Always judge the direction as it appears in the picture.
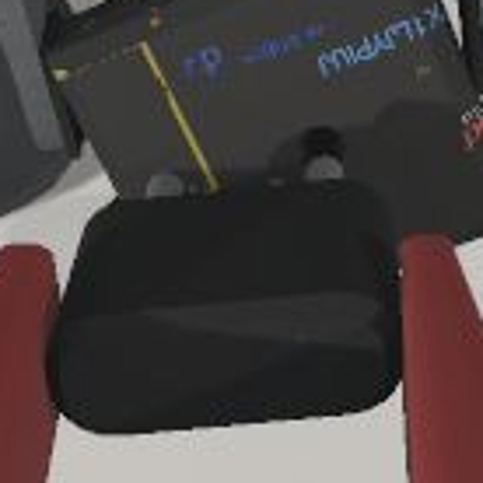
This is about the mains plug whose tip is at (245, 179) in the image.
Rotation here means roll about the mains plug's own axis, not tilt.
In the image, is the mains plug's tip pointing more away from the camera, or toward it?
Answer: away

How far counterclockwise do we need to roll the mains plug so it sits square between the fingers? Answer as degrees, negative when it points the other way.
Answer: -5

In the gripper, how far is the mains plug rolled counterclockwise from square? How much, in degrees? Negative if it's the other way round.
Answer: 5
